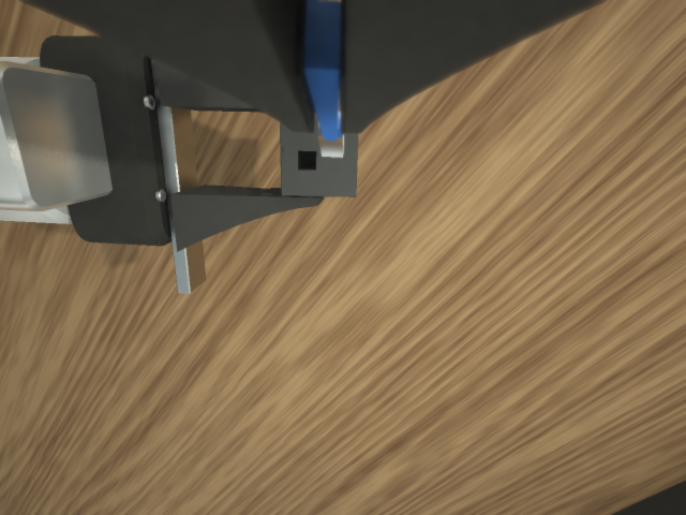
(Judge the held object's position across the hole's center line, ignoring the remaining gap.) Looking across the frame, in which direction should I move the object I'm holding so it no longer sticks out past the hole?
To the left.
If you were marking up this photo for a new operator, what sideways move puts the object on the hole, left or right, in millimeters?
Left, 9.1 mm
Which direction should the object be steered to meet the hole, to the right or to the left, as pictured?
It should be steered to the left.
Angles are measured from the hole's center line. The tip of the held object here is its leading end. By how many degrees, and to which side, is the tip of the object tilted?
2.6° to the right
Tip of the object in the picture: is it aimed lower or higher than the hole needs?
lower
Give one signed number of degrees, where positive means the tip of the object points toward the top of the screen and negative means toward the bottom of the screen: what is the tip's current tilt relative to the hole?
-18.3
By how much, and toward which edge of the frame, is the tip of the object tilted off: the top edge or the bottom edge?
18.3° toward the bottom edge
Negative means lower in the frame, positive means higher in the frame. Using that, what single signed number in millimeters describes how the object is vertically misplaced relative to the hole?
+5.7 mm
